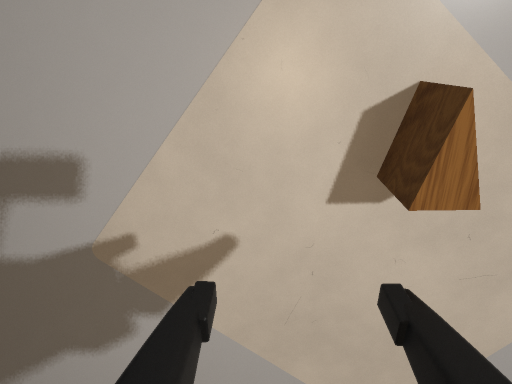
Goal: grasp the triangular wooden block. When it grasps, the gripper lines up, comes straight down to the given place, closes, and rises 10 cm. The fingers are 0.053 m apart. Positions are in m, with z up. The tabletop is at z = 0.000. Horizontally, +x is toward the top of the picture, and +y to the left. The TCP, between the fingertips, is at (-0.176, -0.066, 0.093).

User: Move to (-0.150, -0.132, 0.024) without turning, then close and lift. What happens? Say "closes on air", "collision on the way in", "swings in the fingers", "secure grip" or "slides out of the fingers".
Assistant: secure grip

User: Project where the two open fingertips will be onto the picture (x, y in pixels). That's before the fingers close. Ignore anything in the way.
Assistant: (366, 157) and (475, 157)
